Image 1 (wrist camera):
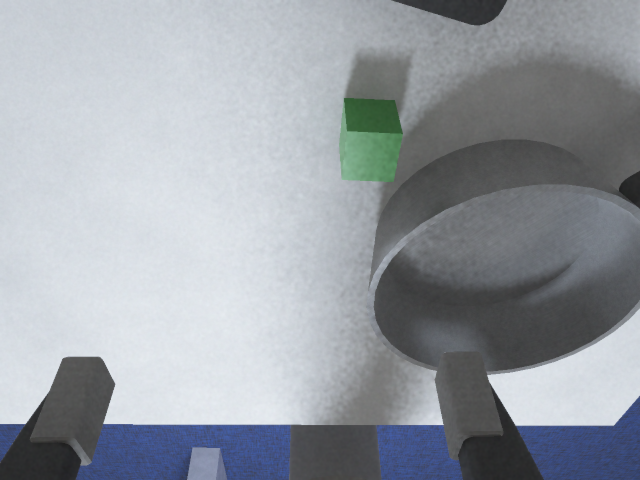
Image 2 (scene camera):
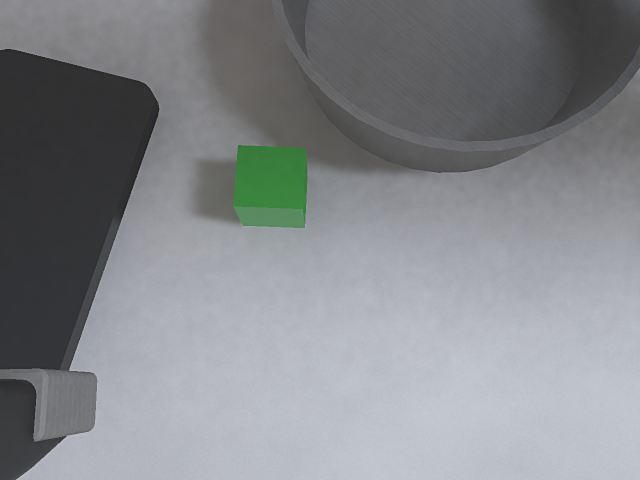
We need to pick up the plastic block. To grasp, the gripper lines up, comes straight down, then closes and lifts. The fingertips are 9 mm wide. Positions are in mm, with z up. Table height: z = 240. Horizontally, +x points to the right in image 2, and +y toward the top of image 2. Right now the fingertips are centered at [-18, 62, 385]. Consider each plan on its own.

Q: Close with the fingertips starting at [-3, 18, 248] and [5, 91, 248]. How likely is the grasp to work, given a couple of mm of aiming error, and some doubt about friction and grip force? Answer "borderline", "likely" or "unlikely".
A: unlikely

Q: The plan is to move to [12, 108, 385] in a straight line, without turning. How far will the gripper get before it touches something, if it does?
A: All the way

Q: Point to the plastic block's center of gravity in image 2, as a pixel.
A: [272, 188]

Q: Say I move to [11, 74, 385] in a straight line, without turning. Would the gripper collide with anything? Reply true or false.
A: false

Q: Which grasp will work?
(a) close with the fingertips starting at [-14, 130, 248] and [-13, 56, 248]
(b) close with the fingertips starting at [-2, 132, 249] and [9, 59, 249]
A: (b)
